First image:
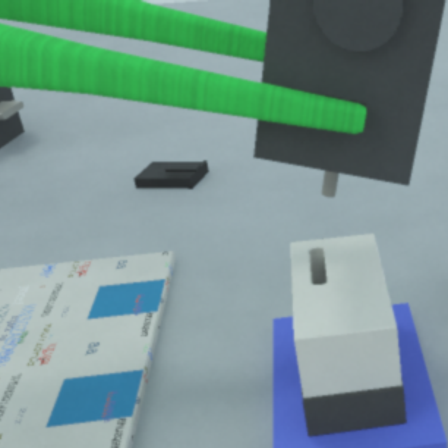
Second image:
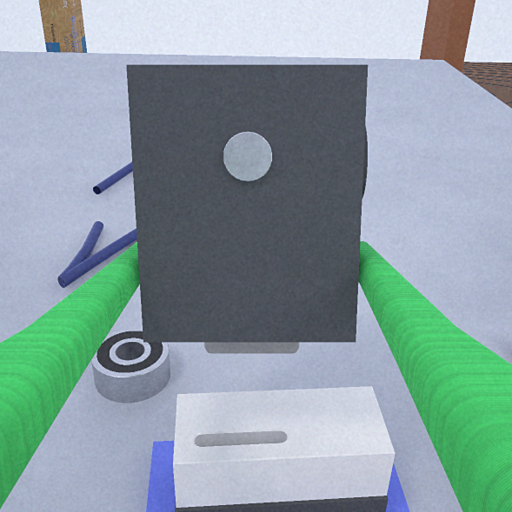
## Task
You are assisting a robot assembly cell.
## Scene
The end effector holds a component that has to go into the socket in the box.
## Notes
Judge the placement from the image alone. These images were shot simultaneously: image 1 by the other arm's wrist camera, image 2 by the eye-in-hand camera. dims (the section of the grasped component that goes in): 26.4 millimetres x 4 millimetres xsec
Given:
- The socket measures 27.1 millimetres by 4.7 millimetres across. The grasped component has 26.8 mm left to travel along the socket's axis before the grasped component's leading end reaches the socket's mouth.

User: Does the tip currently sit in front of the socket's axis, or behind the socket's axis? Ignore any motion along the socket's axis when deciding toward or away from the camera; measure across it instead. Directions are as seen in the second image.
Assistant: Behind
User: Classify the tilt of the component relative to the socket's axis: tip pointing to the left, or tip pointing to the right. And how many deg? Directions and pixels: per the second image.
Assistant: Right, 1°
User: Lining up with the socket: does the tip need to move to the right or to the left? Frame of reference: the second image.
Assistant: Left
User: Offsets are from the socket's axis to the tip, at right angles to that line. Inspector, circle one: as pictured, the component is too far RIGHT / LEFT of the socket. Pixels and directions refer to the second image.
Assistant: Right
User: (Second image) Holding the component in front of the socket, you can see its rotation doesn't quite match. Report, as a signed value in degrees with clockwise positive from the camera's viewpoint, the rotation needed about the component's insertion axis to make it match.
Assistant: -5 degrees
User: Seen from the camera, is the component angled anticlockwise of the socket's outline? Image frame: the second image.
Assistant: No
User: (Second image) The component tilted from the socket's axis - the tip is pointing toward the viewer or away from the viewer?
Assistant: Toward
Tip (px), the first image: [329, 182]
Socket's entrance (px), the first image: [317, 264]
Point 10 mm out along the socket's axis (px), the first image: [313, 234]
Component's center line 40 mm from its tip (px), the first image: [351, 38]
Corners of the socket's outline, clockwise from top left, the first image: [308, 247], [323, 246], [327, 283], [311, 284]
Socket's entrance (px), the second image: [241, 437]
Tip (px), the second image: [252, 350]
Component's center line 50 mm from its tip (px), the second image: [250, 170]
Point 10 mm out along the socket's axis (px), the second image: [241, 412]
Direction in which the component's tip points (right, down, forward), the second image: [0.00, 0.96, 0.27]
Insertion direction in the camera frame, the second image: [-0.03, 0.86, 0.50]
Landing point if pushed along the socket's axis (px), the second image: [250, 420]
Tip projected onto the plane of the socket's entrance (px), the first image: [339, 266]
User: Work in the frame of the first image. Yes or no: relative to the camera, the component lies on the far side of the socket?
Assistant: No
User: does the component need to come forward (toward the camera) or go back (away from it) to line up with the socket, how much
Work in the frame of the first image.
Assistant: back, 3.2 mm
